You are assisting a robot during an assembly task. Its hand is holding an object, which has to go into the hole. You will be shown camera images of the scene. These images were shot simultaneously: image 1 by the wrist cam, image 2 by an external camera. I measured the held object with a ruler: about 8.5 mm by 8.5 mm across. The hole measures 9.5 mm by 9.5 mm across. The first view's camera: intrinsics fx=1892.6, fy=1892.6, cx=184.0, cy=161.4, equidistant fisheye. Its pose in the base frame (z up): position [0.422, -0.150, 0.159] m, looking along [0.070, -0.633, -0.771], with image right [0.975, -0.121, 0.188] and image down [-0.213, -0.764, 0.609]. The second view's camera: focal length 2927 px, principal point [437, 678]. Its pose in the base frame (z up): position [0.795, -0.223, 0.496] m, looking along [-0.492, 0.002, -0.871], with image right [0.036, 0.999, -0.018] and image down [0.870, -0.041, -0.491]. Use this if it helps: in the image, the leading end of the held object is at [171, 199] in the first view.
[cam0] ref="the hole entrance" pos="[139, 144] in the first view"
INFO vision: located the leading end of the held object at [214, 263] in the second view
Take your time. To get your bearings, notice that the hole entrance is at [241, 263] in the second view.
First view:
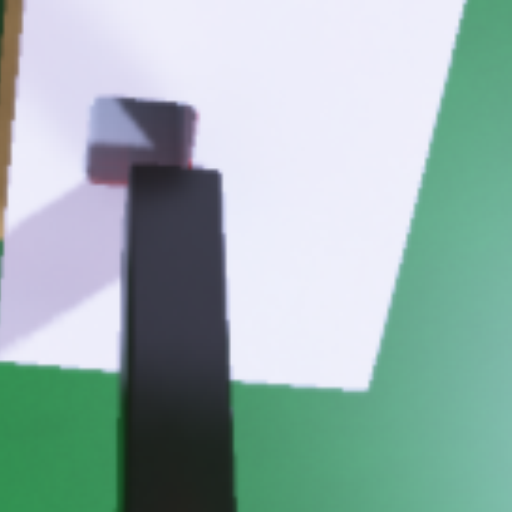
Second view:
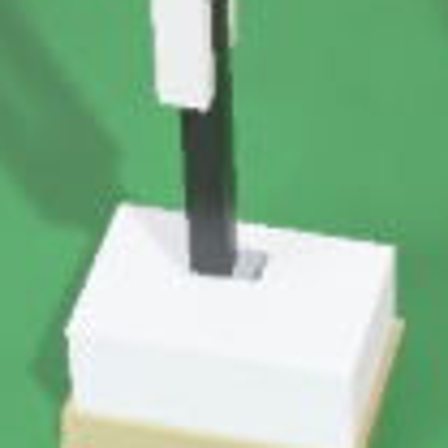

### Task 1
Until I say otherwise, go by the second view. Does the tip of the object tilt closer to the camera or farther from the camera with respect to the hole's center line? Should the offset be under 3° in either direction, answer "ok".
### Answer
ok

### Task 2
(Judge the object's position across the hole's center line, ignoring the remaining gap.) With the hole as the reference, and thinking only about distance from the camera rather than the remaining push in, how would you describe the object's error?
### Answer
Closer to the camera than the target
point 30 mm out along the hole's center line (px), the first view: [136, 369]
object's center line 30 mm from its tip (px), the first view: [173, 431]
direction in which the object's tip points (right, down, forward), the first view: [-0.01, -0.60, 0.80]
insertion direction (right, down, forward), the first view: [-0.01, -0.60, 0.80]
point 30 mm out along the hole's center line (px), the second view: [236, 147]
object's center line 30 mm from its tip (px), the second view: [208, 147]
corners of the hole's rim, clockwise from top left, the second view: [224, 243], [270, 251], [258, 282], [212, 275]
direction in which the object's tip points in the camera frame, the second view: [-0.02, 0.64, 0.77]
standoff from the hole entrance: 2 mm
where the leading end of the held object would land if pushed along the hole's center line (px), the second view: [215, 271]
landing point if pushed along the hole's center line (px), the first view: [171, 186]
